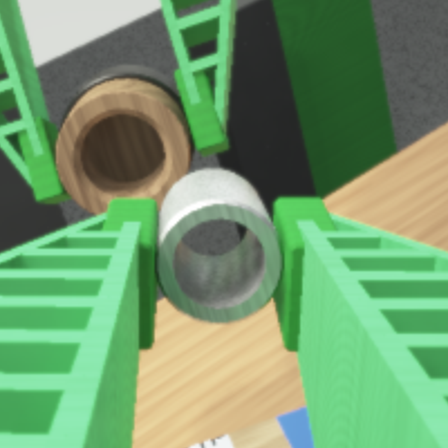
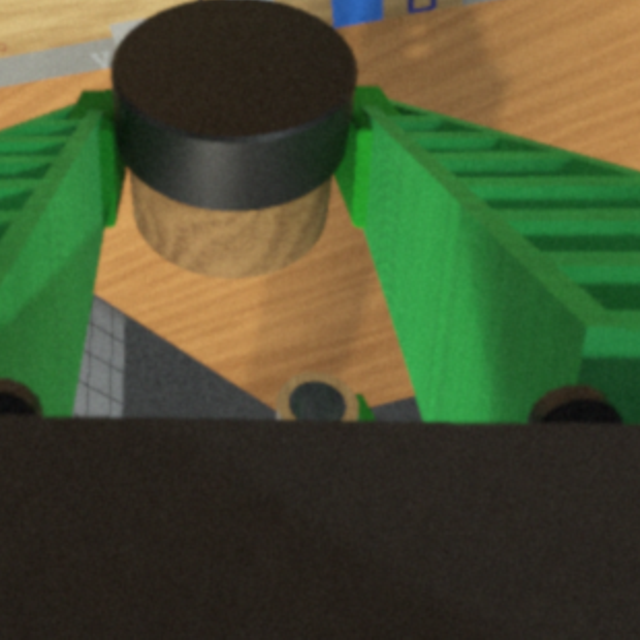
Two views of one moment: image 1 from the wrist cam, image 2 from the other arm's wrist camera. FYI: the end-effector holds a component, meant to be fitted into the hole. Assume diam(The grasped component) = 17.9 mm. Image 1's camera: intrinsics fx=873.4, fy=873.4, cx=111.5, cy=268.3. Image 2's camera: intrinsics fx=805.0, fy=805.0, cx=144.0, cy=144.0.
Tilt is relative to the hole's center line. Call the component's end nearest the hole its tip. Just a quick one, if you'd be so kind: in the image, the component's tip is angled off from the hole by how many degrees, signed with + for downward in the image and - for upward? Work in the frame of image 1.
+8°

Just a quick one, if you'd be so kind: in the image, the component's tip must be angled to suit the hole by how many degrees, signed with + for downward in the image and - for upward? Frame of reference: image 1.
-8°

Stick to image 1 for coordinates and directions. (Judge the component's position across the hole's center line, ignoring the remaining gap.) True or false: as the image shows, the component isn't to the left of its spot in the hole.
True

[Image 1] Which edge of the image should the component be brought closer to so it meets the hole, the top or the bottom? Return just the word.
bottom

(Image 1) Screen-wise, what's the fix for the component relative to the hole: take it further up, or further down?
Take it further down on the screen.
